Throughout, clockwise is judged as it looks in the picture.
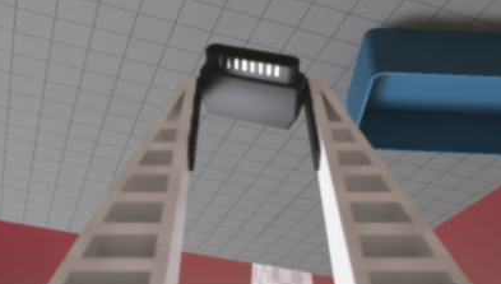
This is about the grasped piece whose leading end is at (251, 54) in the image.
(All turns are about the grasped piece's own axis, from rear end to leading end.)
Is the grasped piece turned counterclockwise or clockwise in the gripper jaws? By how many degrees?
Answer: Clockwise, 18°
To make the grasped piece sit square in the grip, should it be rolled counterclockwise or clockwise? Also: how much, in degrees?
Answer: Counterclockwise, 18°
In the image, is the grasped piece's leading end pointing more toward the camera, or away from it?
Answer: Toward
